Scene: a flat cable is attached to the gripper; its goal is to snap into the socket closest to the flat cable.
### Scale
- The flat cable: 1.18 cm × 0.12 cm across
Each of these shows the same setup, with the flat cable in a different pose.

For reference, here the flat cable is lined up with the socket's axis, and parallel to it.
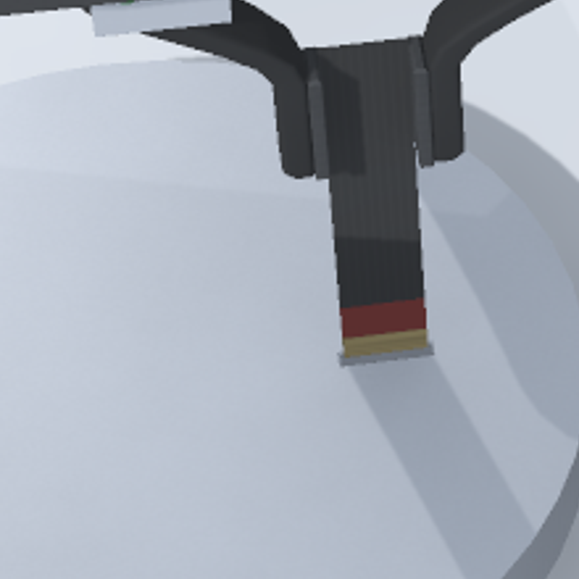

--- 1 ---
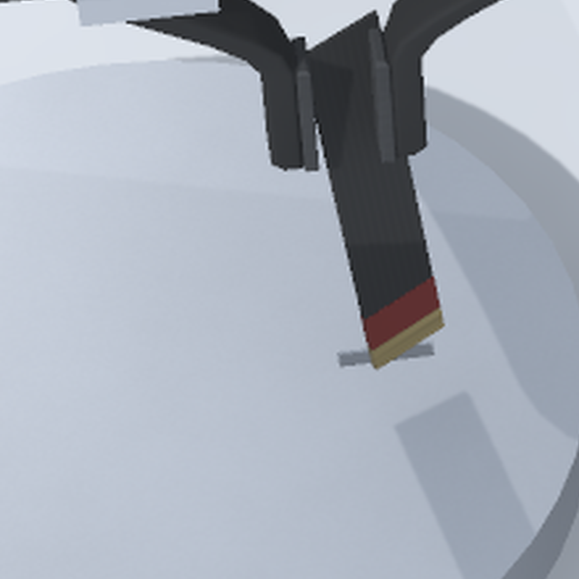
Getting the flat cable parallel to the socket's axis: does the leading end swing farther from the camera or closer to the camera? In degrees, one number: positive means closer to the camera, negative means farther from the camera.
-2
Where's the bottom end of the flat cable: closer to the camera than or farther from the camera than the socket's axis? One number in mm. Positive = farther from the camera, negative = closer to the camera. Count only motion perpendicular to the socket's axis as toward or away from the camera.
-3.9
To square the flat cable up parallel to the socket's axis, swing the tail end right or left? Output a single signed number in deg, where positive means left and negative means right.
-6
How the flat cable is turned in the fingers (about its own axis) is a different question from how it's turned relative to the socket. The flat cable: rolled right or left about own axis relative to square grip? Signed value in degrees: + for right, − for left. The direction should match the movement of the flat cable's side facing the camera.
+29
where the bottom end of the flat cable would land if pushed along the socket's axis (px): [410, 373]

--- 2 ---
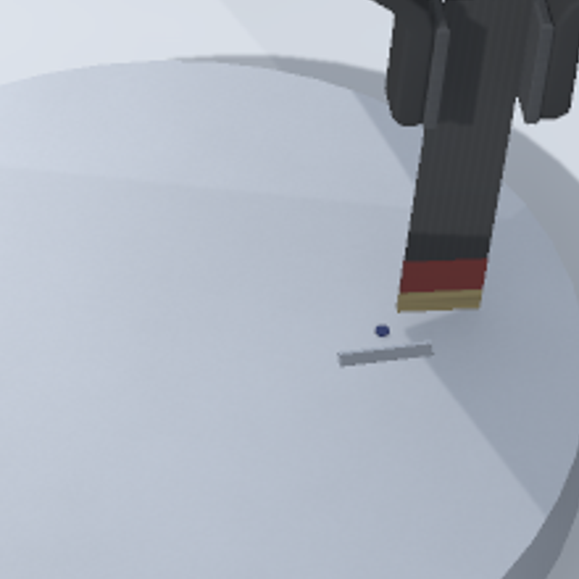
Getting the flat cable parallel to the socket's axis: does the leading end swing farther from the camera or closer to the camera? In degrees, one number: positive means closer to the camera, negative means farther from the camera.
-1
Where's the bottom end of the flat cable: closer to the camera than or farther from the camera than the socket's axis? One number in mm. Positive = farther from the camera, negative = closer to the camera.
+7.1
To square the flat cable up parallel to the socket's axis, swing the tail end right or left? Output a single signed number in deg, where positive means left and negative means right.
+9
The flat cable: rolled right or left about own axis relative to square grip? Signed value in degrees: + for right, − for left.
0
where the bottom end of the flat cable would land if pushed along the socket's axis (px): [438, 312]

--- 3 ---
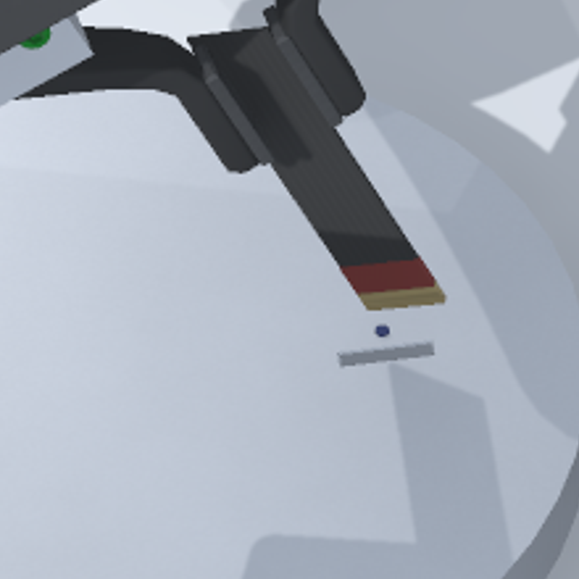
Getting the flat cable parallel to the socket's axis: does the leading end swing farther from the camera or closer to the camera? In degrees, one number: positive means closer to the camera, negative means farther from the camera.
+2
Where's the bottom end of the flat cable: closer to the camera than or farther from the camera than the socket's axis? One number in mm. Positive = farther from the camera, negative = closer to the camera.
+2.8
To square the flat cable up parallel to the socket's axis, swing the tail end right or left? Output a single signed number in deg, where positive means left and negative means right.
-20
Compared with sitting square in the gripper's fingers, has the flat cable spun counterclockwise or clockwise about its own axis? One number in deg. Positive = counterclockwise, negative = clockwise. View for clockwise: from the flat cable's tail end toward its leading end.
-30
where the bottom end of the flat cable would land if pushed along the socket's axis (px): [409, 337]

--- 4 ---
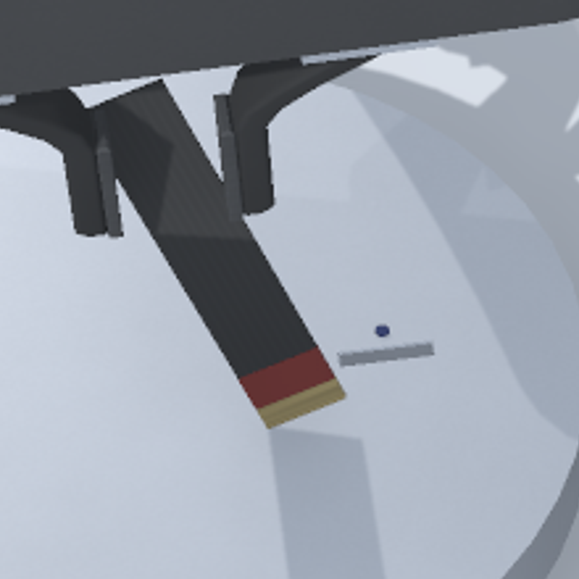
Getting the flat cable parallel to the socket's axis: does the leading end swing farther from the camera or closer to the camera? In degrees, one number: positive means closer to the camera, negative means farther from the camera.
-8
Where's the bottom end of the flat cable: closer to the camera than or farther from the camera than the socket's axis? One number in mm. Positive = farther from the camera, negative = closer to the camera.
-11.3
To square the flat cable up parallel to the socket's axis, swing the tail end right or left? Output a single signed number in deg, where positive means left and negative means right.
-20
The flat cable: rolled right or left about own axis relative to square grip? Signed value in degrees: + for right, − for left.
-2
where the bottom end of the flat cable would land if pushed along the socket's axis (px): [307, 421]

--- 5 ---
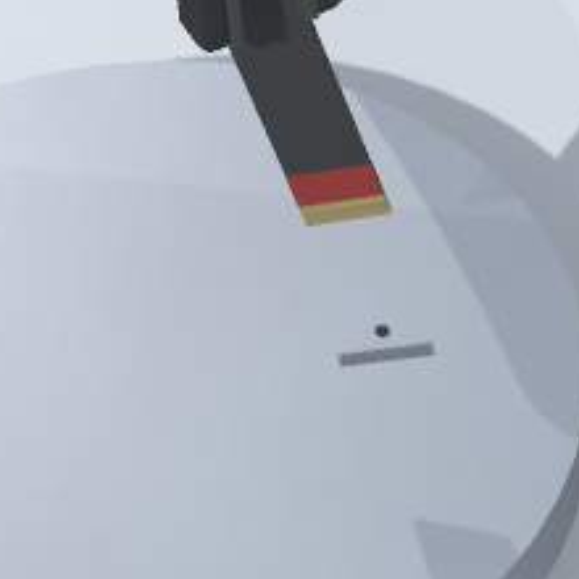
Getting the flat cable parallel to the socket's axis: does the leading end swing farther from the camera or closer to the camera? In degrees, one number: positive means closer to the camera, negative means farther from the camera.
0
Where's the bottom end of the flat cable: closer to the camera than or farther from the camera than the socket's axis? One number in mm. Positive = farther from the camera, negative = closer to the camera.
+1.6
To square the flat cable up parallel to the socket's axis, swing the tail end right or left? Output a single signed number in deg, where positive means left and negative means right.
-13
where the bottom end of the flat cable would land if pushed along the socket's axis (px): [359, 347]

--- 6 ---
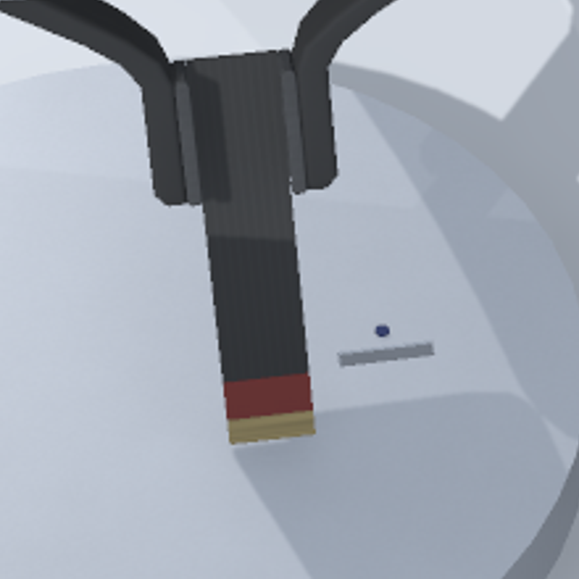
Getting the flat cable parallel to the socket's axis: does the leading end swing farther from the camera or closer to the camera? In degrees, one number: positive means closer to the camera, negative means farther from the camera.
-16
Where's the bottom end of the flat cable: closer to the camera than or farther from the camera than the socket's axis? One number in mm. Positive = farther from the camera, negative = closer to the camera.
-14.3
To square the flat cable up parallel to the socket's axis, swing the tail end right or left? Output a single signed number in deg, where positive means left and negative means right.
0
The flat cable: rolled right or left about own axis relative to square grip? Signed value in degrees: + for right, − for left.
0
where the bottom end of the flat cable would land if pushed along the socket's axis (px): [272, 441]

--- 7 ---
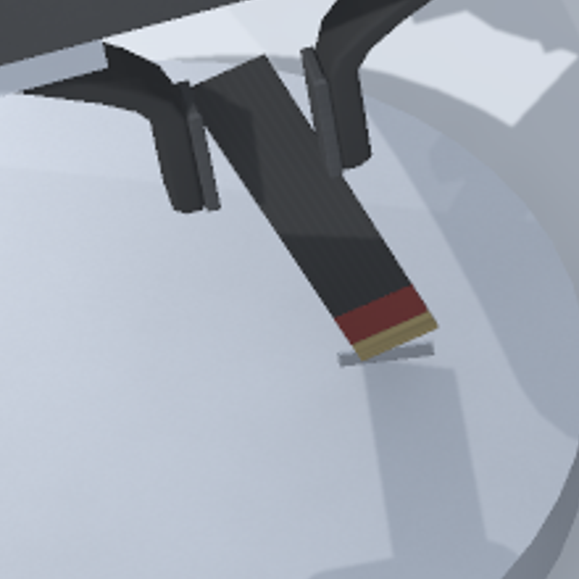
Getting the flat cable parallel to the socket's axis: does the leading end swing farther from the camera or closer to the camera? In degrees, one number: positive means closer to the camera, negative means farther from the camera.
+2
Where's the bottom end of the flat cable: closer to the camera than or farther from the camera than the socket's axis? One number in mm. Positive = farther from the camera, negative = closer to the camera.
+0.1
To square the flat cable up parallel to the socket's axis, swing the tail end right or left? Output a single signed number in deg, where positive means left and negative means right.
-20
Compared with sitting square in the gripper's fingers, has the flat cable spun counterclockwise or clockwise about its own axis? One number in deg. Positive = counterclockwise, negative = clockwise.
-5
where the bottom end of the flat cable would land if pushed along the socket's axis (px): [400, 352]
